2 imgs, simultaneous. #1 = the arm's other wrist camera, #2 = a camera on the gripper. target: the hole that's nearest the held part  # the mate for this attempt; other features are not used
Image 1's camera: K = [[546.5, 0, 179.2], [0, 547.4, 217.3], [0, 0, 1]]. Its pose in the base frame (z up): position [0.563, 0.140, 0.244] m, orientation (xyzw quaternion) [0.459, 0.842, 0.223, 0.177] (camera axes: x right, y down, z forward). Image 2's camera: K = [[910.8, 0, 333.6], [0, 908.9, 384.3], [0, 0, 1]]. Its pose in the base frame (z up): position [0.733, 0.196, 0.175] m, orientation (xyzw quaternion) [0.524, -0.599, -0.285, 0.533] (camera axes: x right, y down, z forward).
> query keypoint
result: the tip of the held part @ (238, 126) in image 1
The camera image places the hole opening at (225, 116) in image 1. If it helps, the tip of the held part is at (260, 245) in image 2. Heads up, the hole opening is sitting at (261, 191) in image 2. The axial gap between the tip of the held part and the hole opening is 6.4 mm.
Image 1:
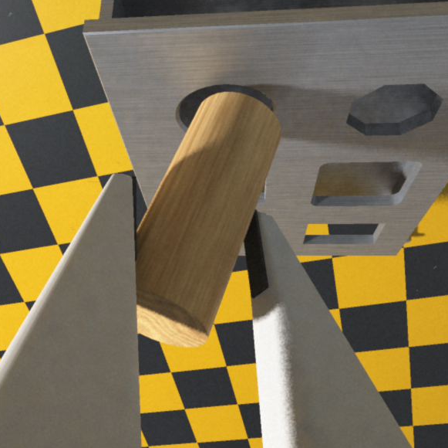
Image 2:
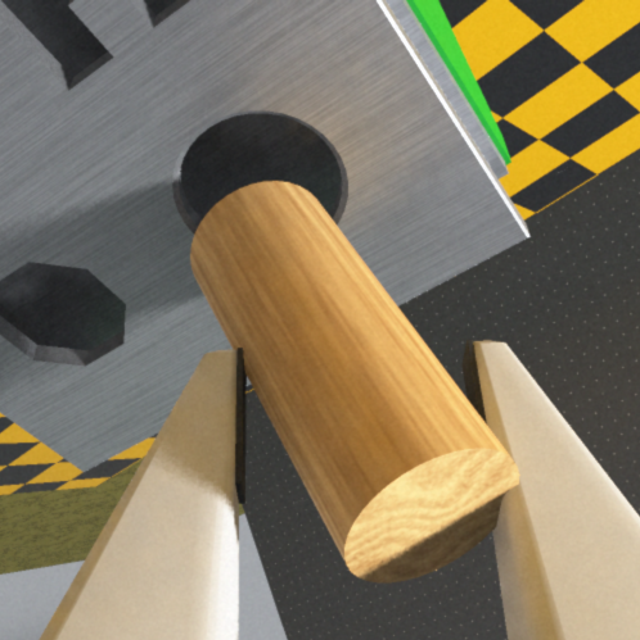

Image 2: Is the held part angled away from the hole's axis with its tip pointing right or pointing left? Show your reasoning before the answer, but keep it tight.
Tip at (260, 245)
50 mm back along its center line: (410, 482)
If it were straight, that would be at (255, 508)
The difference has a component of 155.4 px right
At about 8.71 px/mm, that's 155.4 / 8.71 = 17.8 mm
Its back end leans asin(17.8 / 50) = 21° that way, so its tip points left
=> Left

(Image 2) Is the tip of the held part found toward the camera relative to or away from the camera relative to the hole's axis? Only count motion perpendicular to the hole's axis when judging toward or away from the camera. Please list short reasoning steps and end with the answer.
Image 2: tip at (260, 245), hole at (261, 191)
Image 1: tip at (238, 126), hole at (225, 116)
Let g be the gap along the axis, d the offset away from image 2's camera, and s the offset to the right in image 2
s ≈ 0.1 mm
In image 2 it looks 8.1 mm out along the axis: 0.54 g + 0.84 d = 8.1
In image 1 it looks 2.6 mm out along the axis: 0.82 g - 0.47 d - 0.34 s = 2.6
Solving: g = 6.4 mm, d = 5.5 mm
=> Away

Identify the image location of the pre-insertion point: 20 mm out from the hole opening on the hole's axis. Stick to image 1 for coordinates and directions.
(225, 183)

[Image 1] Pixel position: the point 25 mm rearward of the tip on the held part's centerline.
(205, 201)

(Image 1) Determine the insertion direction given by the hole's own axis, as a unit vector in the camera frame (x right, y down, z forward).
[0.04, -0.91, 0.41]

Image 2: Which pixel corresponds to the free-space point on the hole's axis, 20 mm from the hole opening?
(259, 271)

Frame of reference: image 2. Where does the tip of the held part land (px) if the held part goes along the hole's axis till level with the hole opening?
(260, 221)

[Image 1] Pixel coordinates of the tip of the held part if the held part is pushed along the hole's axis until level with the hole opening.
(238, 106)

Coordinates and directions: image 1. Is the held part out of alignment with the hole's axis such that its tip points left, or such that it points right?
Right

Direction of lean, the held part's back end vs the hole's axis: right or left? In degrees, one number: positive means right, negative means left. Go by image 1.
-17
